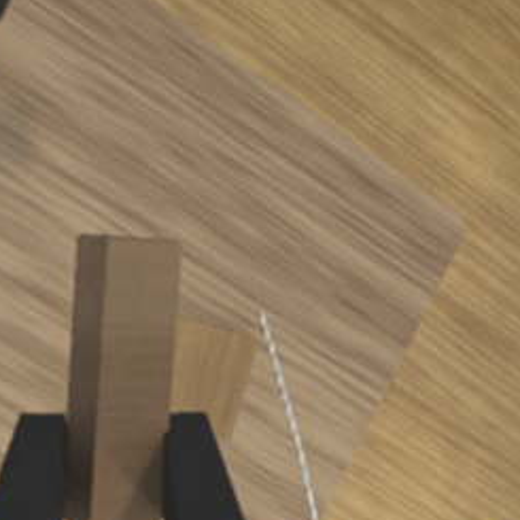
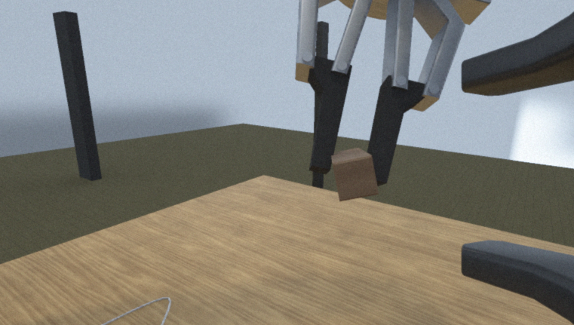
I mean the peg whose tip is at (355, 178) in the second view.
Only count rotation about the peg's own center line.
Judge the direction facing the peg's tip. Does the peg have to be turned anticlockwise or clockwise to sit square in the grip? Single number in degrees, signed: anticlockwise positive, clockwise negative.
-25
